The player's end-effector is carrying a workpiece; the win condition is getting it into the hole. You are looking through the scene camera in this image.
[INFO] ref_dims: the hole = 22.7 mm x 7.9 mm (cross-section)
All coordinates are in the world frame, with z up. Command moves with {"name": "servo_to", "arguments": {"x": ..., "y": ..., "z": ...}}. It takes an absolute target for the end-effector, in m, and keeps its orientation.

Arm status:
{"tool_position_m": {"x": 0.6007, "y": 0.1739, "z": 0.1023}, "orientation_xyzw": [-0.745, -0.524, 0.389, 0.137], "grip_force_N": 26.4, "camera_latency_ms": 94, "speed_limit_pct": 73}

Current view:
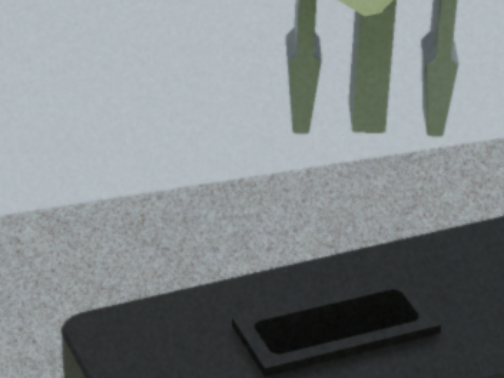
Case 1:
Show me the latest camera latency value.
94 ms
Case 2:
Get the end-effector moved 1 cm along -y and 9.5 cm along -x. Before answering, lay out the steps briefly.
Now at {"x": 0.6007, "y": 0.1739, "z": 0.1023}
Move by {"x": -0.0950, "y": -0.0100, "z": 0.0000}
x: 0.6007 - 0.0950 = 0.5057
y: 0.1739 - 0.0100 = 0.1639
z: 0.1023 + 0.0000 = 0.1023
Answer: {"name": "servo_to", "arguments": {"x": 0.5057, "y": 0.1639, "z": 0.1023}}
